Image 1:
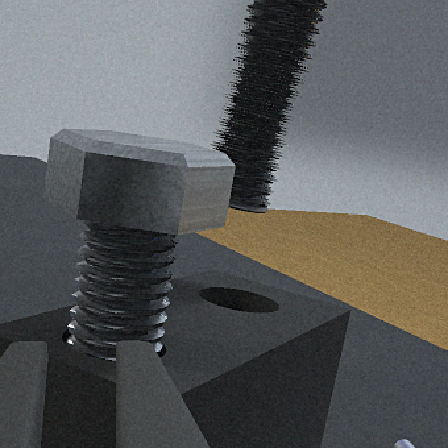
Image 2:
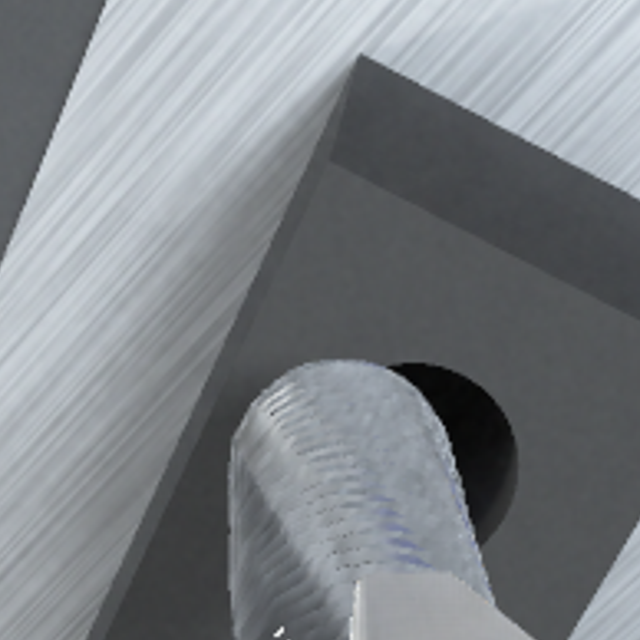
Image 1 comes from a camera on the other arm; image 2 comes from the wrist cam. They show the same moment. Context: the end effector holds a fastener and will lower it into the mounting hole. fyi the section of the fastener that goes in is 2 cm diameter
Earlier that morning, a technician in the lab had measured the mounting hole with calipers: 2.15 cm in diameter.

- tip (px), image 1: (232, 203)
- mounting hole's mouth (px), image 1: (238, 299)
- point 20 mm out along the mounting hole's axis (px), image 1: (252, 225)
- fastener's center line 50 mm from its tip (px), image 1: (285, 13)
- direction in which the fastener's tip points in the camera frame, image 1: [-0.24, 0.94, 0.23]
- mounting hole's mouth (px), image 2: (410, 470)
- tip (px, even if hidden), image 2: (338, 464)
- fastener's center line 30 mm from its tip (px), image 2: (355, 576)
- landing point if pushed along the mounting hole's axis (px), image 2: (351, 389)
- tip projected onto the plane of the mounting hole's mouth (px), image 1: (217, 287)

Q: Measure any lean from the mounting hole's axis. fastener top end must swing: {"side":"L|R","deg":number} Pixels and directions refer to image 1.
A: {"side":"L","deg":5}

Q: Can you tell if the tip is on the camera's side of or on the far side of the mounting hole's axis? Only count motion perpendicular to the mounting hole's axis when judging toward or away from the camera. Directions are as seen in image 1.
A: far side

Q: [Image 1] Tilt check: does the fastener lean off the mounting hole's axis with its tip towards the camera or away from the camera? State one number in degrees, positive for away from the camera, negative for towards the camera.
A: -1

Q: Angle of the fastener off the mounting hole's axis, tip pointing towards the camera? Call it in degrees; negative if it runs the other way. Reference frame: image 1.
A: 1

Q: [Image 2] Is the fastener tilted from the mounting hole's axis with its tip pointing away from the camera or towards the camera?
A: away
